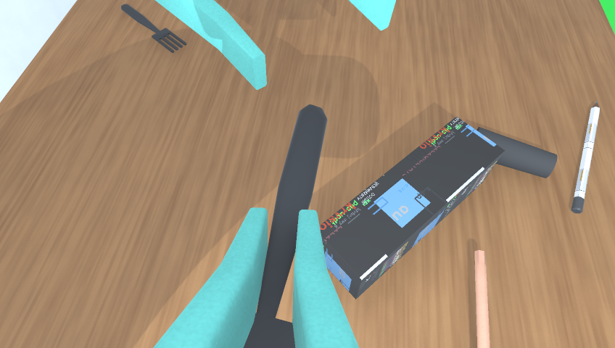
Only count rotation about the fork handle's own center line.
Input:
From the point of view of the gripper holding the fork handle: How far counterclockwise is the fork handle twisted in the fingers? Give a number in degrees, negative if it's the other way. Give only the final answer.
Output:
-16

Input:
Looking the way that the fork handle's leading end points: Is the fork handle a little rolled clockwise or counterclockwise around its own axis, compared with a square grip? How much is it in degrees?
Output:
clockwise, 16°

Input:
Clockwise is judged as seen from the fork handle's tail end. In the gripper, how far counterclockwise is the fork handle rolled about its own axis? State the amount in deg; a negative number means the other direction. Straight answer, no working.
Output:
-16
